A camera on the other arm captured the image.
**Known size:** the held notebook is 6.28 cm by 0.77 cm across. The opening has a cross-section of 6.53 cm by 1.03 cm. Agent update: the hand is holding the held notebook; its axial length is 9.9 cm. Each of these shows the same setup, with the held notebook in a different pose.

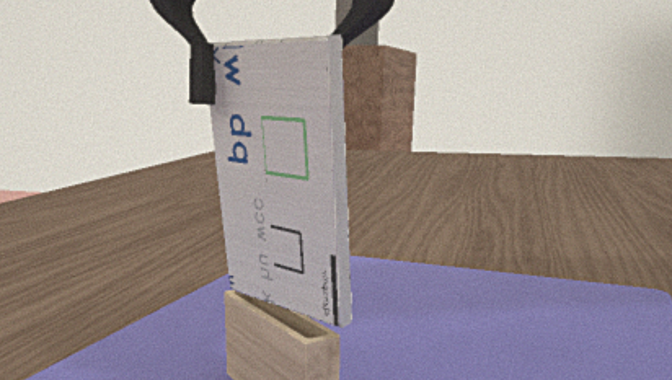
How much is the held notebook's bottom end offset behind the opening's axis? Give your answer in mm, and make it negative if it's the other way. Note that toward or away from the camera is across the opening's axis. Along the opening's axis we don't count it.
-8
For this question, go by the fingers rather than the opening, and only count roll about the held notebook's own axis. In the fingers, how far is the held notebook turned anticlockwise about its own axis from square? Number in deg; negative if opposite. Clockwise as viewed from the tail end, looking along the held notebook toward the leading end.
-19
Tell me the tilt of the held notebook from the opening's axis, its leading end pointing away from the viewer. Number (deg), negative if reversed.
5
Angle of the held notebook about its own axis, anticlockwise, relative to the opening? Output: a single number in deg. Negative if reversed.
14
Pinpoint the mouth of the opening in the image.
(276, 311)
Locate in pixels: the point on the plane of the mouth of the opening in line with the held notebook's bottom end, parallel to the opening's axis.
(286, 317)
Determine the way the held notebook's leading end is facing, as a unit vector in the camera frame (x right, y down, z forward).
[0.08, 0.92, 0.38]

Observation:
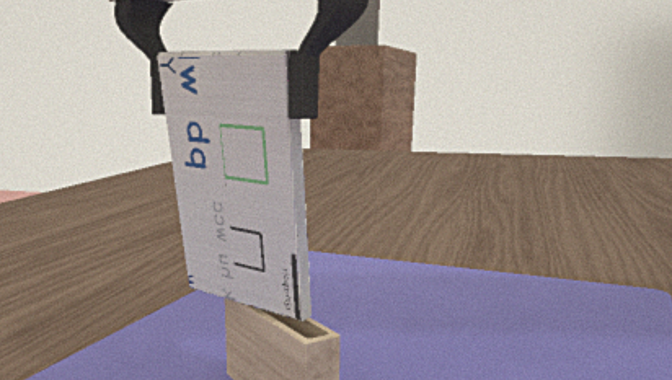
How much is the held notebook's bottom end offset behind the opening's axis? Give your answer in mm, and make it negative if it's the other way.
6
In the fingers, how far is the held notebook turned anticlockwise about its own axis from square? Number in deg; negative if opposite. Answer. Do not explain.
0
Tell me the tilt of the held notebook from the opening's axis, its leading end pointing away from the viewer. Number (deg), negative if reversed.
6
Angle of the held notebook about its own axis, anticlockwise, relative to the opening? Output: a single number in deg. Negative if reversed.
22
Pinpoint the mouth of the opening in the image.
(276, 311)
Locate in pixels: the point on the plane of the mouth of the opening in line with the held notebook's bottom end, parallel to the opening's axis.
(247, 306)
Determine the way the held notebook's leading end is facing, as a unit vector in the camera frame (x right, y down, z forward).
[0.07, 0.91, 0.41]
